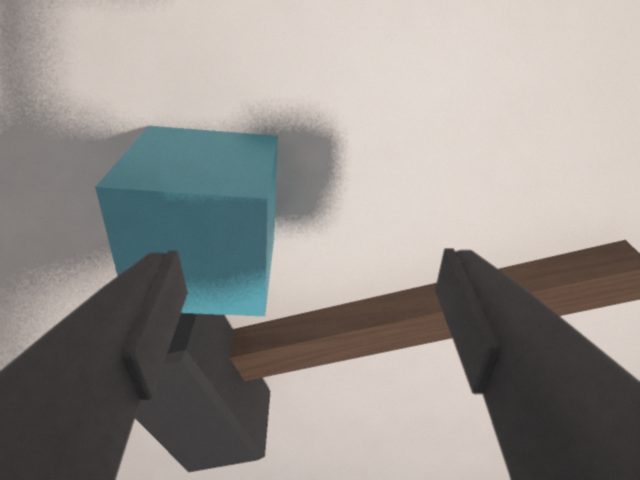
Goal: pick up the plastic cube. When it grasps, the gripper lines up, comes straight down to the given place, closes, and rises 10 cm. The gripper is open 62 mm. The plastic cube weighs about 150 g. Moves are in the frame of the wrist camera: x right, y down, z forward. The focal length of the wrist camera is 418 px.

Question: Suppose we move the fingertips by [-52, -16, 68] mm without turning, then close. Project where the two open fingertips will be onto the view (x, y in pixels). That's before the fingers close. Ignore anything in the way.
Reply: [110, 219] and [264, 218]

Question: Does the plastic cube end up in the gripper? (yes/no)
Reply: no

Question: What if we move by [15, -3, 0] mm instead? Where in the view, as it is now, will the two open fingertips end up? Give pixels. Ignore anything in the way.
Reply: [245, 261] and [499, 258]

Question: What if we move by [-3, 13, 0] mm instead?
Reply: [172, 325] and [428, 322]

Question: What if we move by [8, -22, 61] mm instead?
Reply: [255, 203] and [414, 202]

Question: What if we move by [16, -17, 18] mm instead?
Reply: [259, 208] and [474, 206]
